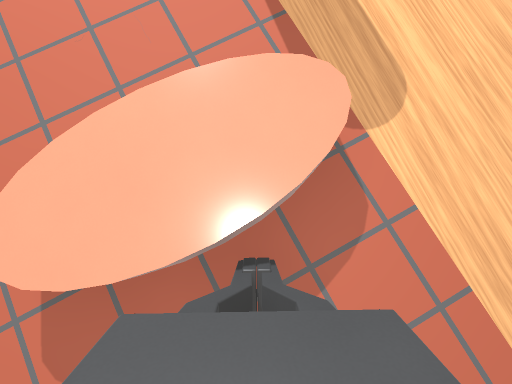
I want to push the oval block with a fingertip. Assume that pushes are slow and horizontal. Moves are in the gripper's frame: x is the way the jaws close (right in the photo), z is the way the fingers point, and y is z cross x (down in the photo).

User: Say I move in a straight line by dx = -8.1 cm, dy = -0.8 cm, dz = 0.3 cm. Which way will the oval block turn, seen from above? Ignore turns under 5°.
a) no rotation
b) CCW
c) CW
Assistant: c

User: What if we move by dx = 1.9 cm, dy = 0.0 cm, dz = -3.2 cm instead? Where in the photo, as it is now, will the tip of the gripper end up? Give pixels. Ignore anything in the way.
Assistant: (301, 316)
